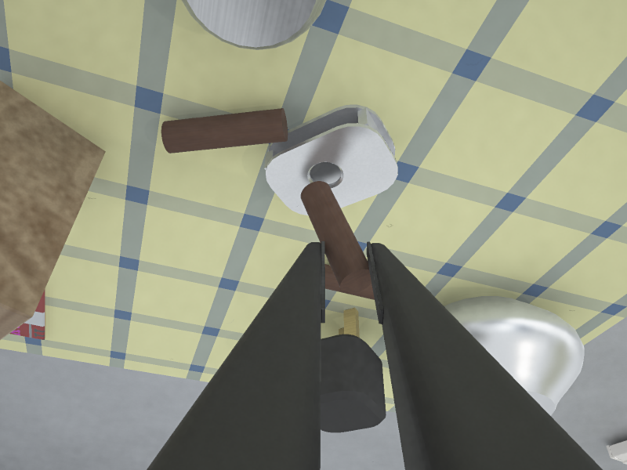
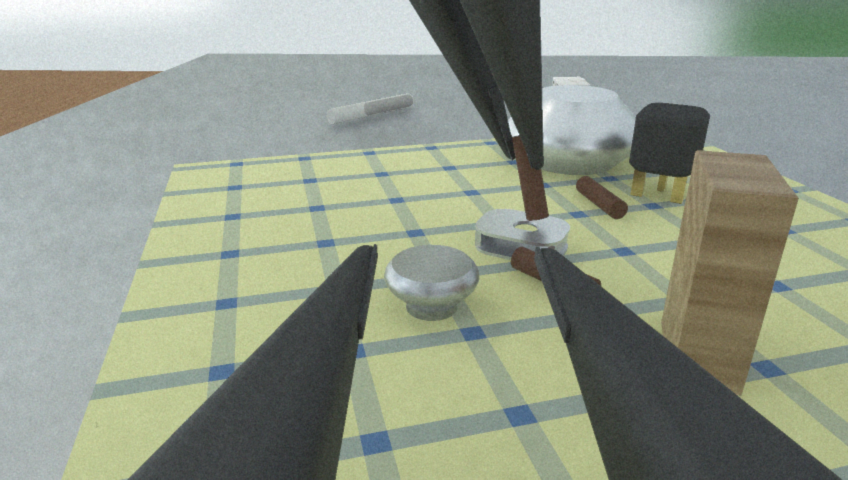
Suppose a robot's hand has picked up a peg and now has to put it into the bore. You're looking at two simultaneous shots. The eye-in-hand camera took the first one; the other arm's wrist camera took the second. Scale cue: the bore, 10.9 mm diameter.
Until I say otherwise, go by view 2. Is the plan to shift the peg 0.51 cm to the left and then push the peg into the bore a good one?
No. Tilt the peg's back end 14 degrees to the right and 13 degrees toward the viewer, pivoting on its tip. Then make that move, and slide it straight in.
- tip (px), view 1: (315, 193)
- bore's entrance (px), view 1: (325, 175)
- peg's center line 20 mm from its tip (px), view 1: (334, 234)
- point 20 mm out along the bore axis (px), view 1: (325, 218)
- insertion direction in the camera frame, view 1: [0.02, -0.75, 0.66]
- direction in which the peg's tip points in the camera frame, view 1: [-0.30, -0.70, 0.65]
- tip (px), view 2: (537, 217)
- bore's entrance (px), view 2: (526, 226)
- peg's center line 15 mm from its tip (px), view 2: (532, 187)
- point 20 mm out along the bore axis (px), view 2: (529, 187)
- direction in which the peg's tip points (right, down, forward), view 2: [0.20, 0.96, 0.18]
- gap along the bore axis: 0.46 cm
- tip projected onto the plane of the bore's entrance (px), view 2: (536, 226)
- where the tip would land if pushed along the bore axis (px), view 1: (315, 184)
